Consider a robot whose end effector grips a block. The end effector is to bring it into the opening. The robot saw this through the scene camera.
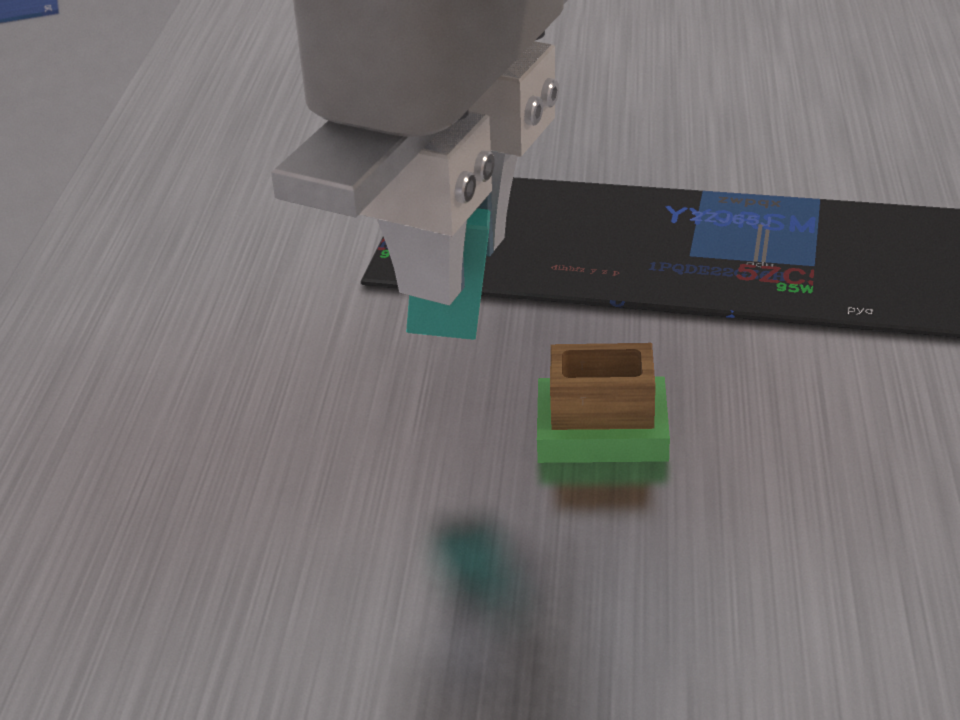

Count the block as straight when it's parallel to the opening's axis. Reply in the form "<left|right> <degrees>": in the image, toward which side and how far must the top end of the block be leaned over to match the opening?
left 9
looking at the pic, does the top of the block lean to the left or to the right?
right
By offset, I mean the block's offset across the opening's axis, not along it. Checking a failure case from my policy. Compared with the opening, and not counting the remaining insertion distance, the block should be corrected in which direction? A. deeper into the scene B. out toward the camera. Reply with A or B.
B
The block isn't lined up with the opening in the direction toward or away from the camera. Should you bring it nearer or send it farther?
Nearer
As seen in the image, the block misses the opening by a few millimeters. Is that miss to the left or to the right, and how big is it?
To the left, 34 mm
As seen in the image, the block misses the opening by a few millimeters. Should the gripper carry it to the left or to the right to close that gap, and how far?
To the right, 34 mm
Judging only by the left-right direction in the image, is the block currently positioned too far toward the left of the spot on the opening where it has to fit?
Yes
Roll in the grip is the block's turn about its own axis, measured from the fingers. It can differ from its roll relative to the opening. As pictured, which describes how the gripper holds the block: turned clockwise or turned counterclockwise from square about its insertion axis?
It's held turned counterclockwise from square.
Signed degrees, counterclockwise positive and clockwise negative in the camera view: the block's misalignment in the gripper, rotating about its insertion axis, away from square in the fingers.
23°
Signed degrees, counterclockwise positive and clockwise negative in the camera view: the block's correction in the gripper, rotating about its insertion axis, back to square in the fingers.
-23°
